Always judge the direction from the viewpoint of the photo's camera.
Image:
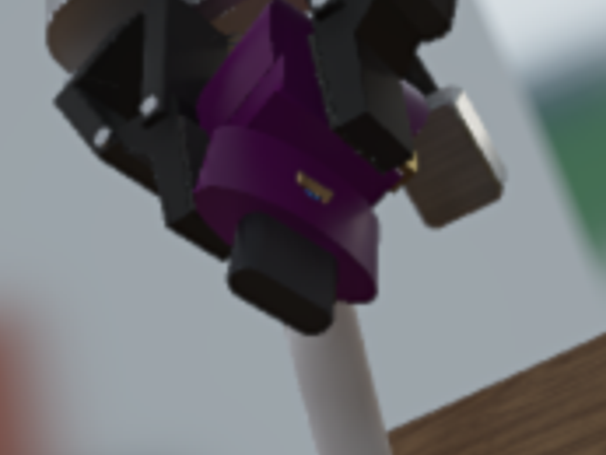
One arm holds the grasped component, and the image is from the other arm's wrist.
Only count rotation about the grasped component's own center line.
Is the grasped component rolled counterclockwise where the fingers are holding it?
yes
